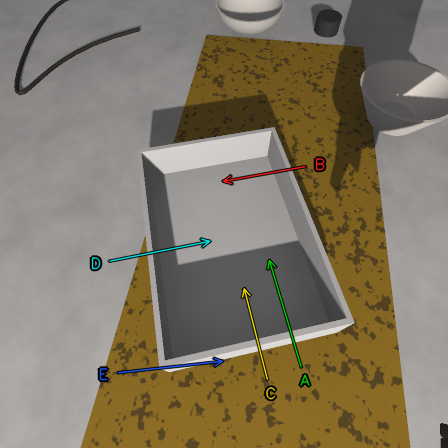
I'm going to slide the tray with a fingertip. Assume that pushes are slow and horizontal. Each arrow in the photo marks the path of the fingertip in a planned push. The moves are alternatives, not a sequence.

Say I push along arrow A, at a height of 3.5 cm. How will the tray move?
It slides, and turns counterclockwise by about 10° (seen from above).

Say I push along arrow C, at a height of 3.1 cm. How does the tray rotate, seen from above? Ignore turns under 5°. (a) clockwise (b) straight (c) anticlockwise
b
